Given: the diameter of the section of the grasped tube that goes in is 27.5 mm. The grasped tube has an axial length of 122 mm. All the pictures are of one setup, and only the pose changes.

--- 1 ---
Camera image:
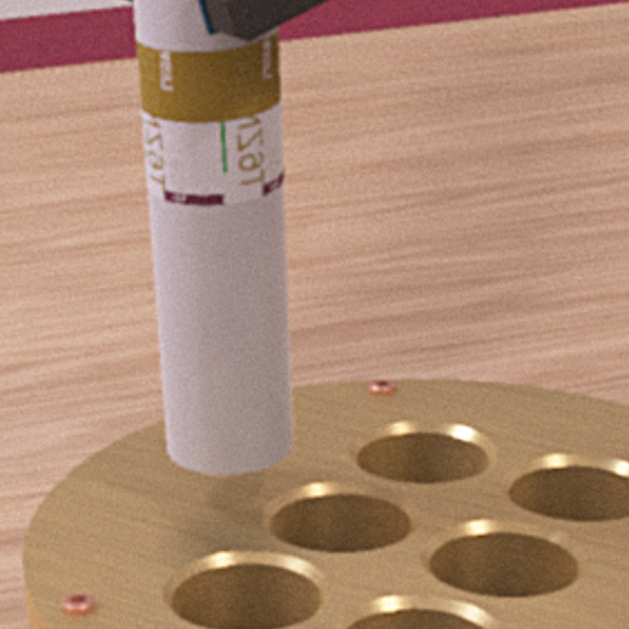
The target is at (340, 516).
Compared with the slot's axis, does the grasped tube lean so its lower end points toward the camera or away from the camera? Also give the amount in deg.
away, 3°

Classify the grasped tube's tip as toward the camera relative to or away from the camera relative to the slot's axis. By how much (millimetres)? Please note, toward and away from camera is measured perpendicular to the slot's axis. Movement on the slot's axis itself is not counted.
away, 12 mm

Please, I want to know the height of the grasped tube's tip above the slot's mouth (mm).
11 mm

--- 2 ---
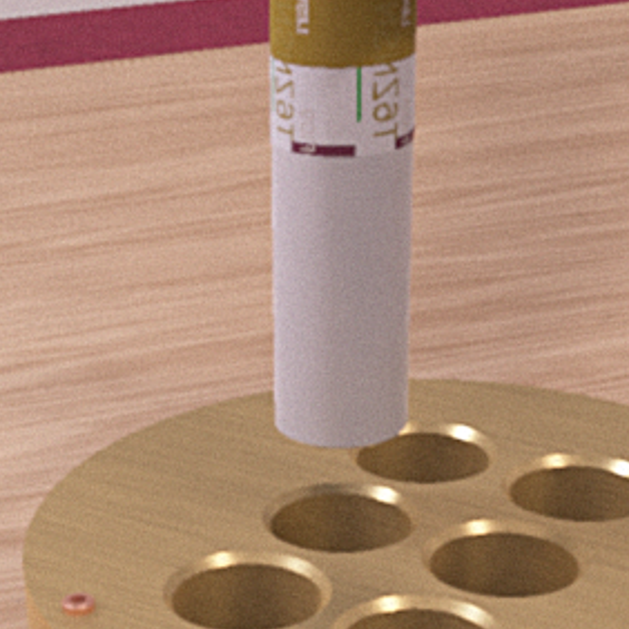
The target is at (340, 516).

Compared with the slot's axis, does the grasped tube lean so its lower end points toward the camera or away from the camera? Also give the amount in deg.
0°

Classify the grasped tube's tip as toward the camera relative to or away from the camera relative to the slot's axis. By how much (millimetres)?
0 mm

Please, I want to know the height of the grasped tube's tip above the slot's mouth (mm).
21 mm

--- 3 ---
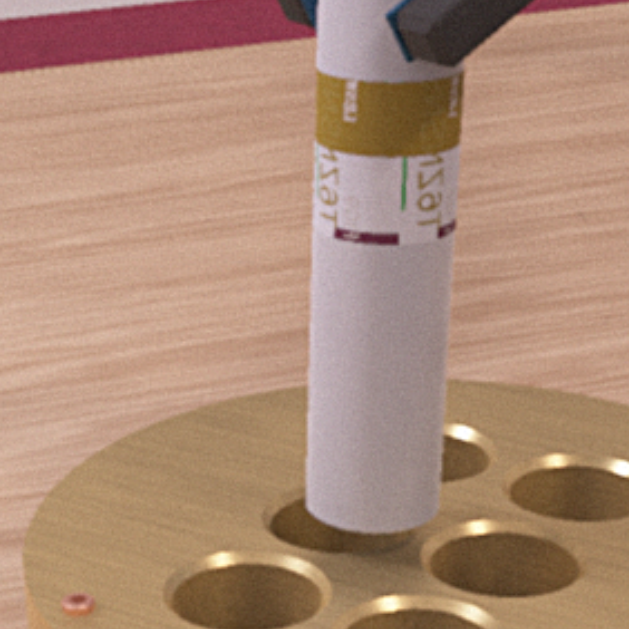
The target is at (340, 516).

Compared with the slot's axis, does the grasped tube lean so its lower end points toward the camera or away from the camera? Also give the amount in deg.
toward, 2°

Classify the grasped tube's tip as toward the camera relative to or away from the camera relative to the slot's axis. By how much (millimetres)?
toward, 8 mm

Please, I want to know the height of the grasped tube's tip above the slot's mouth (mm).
6 mm

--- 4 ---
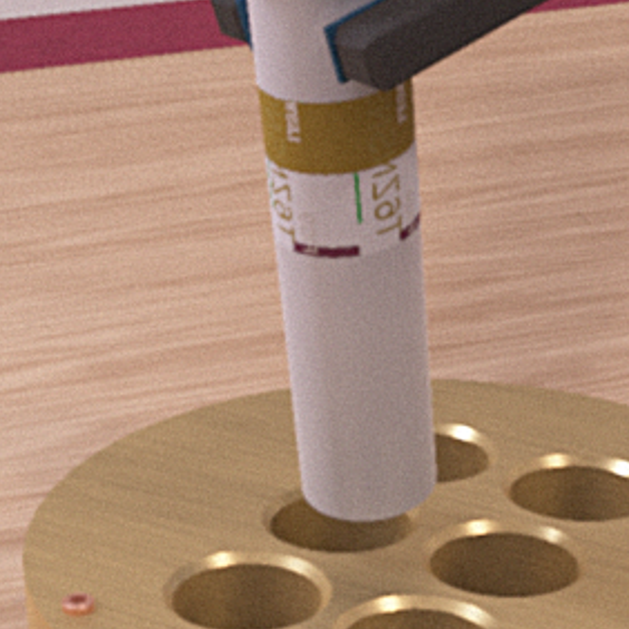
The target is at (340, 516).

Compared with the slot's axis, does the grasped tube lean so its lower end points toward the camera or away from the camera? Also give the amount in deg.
away, 10°

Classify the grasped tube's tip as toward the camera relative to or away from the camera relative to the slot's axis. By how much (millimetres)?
toward, 10 mm

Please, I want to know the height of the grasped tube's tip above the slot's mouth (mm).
12 mm
